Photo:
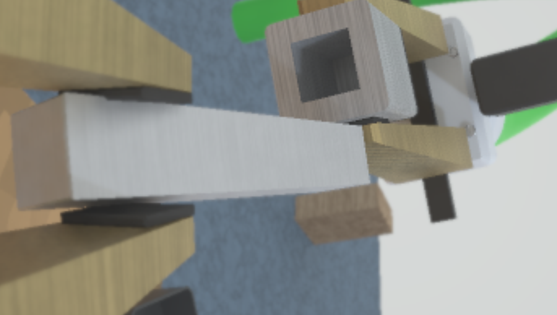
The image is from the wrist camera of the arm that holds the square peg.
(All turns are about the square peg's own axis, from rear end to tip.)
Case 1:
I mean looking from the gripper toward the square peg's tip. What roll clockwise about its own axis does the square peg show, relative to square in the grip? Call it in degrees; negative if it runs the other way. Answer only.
-10
